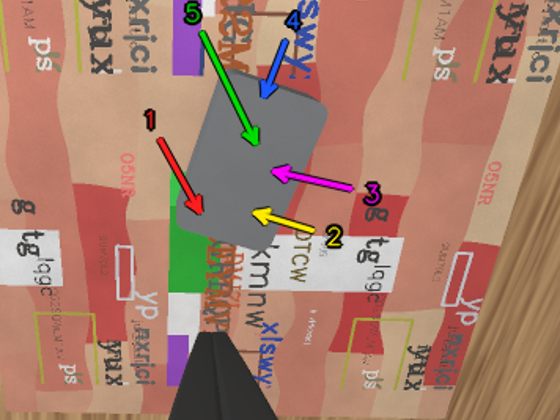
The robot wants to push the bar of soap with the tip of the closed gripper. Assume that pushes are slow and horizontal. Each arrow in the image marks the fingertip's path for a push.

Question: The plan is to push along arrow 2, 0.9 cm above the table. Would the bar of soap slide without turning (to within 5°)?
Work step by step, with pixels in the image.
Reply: The push goes from (312, 230) to (255, 212).
In the image, it goes mostly left.
The center of mass is at (245, 162).
The push's line passes below the center of mass.
Pushing left, below the center of mass, turns it clockwise.
Answer: No
